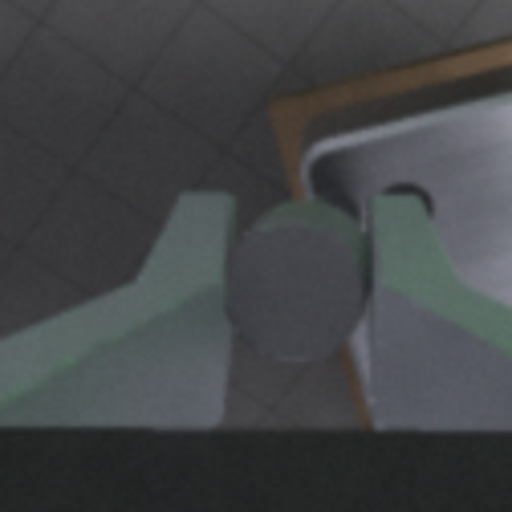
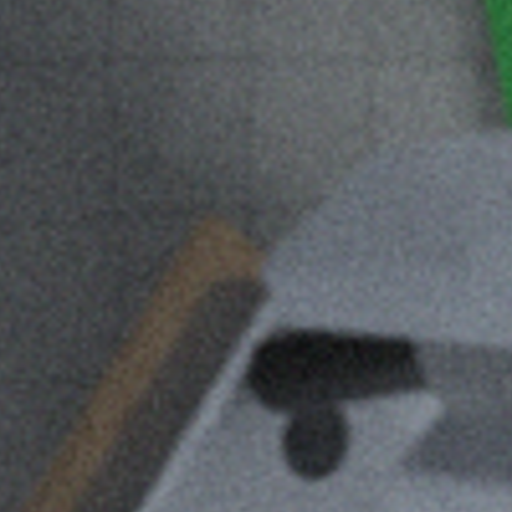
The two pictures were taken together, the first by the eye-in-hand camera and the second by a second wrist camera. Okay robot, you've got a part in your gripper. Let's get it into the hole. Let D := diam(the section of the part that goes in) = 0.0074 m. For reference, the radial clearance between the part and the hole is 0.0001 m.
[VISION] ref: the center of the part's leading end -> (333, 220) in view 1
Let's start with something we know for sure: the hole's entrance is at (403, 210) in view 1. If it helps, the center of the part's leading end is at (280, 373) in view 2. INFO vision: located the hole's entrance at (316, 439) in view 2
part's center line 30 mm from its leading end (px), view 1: (302, 275)
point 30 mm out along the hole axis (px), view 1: (423, 321)
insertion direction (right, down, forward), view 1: [-0.01, -0.43, 0.90]
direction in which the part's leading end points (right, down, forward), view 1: [0.12, -0.22, 0.97]
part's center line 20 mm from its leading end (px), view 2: (431, 343)
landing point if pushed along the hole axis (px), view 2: (263, 369)
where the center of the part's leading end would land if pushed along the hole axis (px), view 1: (332, 211)
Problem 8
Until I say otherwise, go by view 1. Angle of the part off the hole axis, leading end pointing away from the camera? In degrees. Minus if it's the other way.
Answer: 13
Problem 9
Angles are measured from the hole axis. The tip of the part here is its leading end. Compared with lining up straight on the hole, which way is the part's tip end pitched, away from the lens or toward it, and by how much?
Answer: Away from the lens, 13°
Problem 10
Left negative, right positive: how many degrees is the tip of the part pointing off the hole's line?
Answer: 6°
